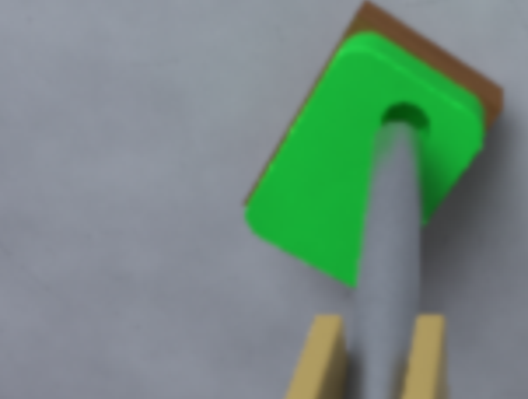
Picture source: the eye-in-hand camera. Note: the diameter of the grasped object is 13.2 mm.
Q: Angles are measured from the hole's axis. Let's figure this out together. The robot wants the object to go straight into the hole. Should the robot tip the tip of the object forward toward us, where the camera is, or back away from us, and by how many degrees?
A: Back away from us, 7 degrees.

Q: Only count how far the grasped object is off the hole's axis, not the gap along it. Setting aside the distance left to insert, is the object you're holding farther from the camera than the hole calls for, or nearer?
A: Farther

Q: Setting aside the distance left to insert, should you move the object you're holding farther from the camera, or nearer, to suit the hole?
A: Nearer

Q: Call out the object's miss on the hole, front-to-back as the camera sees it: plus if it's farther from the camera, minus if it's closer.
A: +2.8 mm

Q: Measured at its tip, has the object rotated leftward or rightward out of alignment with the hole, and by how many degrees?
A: Leftward, 7°

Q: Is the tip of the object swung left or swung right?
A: It's swung left.

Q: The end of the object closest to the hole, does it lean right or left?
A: It leans left.
